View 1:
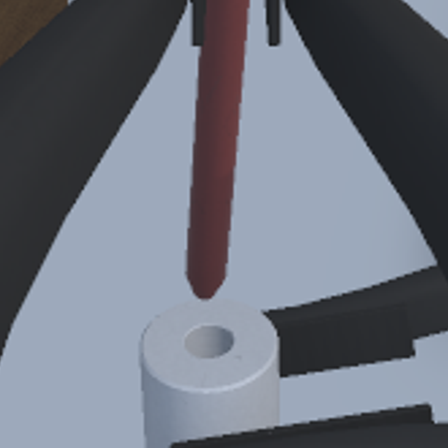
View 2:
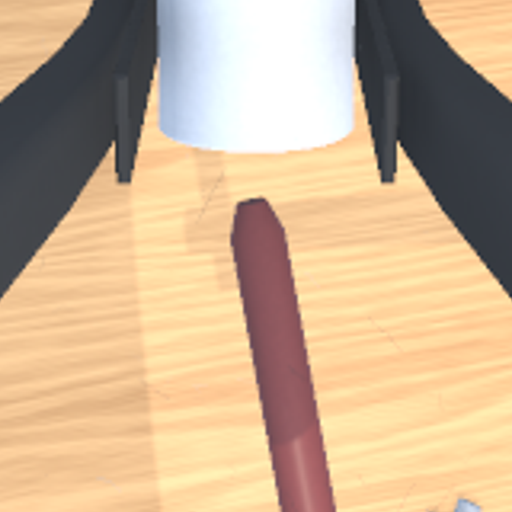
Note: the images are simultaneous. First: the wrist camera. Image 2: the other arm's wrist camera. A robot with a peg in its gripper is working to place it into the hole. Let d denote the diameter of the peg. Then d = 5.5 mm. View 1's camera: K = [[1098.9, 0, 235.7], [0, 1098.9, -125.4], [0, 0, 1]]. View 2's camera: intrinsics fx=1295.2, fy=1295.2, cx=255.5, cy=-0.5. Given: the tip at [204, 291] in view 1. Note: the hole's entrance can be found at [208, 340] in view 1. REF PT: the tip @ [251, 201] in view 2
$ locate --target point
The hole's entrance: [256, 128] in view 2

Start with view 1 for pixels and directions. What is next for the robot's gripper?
Swing the peg's rear end 5° left and 11° to the far side, pivoting on its tip. Then push it straight in.
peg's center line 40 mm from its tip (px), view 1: [222, 47]
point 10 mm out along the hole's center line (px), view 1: [206, 277]
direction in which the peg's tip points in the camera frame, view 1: [-0.07, 0.90, 0.44]
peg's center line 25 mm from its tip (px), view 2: [296, 444]
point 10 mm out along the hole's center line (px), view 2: [256, 226]
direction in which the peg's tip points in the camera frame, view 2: [-0.18, -0.98, -0.05]
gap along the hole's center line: 8 mm
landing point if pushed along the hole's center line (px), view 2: [251, 127]
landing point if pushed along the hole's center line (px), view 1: [206, 338]
